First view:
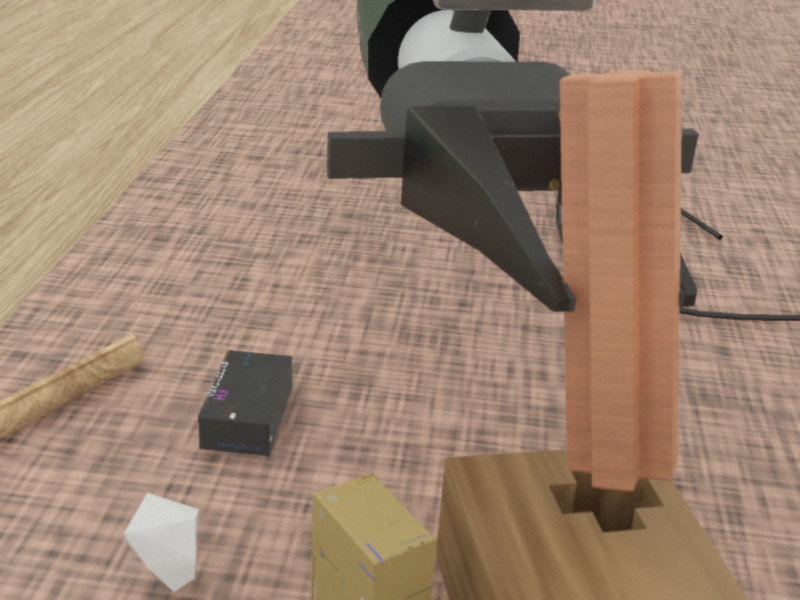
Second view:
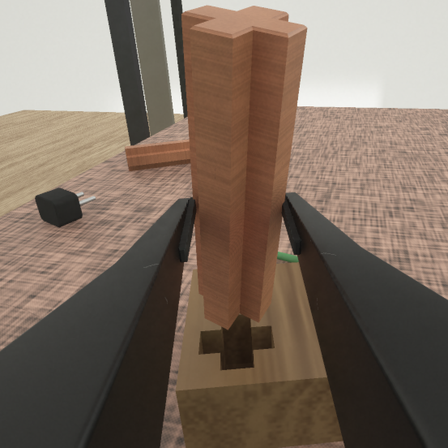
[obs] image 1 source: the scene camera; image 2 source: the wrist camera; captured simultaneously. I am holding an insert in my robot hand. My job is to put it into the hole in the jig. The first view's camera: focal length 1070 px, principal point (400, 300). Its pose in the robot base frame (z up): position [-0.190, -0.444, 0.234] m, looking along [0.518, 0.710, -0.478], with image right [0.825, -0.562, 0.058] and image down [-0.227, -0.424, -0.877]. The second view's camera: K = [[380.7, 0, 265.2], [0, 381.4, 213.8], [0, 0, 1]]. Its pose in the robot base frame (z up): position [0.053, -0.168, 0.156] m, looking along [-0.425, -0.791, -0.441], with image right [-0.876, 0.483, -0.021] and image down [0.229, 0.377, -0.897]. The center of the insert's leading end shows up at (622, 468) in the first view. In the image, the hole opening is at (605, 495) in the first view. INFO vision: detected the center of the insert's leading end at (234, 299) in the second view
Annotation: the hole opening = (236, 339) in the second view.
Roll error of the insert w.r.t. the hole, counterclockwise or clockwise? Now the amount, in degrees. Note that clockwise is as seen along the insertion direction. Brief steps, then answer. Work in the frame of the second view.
Across its tip, its midline runs from (207, 286) to (263, 313)
Matched to the hole, that would run from (201, 300) to (267, 298)
So it's rolled about 32° clockwise
Answer: 32° clockwise
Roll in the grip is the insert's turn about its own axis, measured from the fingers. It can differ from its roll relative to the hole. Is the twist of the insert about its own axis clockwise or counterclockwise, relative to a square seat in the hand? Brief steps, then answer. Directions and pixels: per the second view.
Across its tip, its midline runs from (207, 286) to (263, 313)
Square in the fingers, that would run from (201, 300) to (267, 298)
So it's rolled about 32° clockwise
Answer: clockwise
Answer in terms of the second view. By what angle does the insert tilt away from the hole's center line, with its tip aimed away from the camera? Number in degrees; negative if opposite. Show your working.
If it were straight, the insert would be seen about 52° from end-on
It's seen about 37° from end-on
Its rear end leans 52 - 37 = 15° closer to the camera, so its tip points farther from the camera
Answer: 15
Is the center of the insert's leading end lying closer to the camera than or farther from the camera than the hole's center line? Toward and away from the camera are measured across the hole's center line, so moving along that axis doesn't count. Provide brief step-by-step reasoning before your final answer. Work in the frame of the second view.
The second view: tip at (234, 299), hole at (236, 339)
The first view: tip at (622, 468), hole at (605, 495)
Let g be the gap along the axis, d the offset away from the second view's camera, and s the offset to the right in the second view
s ≈ 0.5 mm
In the second view it looks 16.0 mm out along the axis: 0.72 g + 0.7 d = 16.0
In the first view it looks 8.2 mm out along the axis: 0.8 g - 0.53 d - 0.29 s = 8.2
Solving: g = 15.2 mm, d = 7.2 mm
Answer: farther
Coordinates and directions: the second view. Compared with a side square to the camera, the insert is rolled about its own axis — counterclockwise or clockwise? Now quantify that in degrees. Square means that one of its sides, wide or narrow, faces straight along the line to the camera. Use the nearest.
29° clockwise
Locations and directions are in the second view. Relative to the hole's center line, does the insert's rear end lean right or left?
right
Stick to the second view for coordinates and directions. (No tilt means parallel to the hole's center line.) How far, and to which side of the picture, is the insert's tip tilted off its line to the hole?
4° to the left
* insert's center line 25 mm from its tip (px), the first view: (621, 384)
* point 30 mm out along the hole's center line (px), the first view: (621, 410)
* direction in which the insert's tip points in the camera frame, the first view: [0.06, 0.96, 0.27]
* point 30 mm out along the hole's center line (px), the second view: (232, 280)
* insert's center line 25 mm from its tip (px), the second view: (236, 258)
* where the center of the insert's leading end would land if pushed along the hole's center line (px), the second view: (236, 327)
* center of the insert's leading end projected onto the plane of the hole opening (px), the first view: (613, 511)
